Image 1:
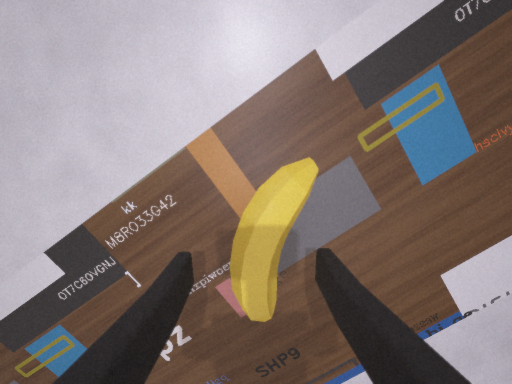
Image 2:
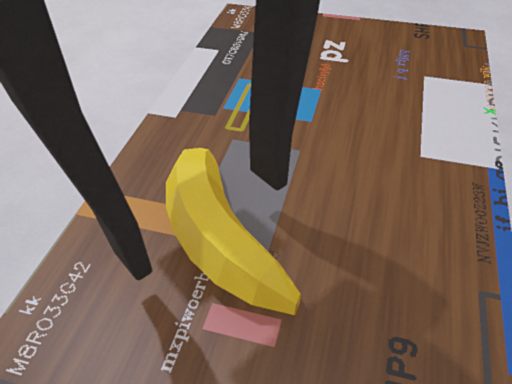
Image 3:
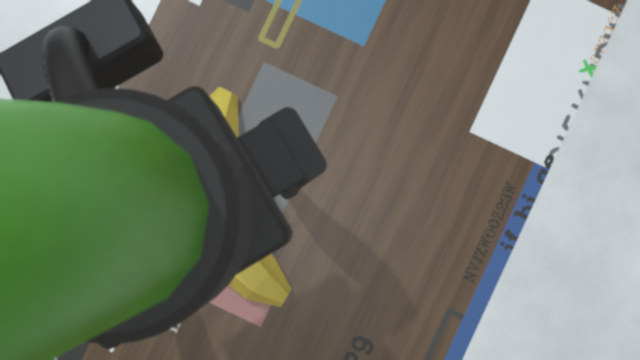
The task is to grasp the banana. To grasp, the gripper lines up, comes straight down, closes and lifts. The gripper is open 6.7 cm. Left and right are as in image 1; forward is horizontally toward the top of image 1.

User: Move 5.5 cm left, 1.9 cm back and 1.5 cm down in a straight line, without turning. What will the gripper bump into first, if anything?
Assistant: The banana
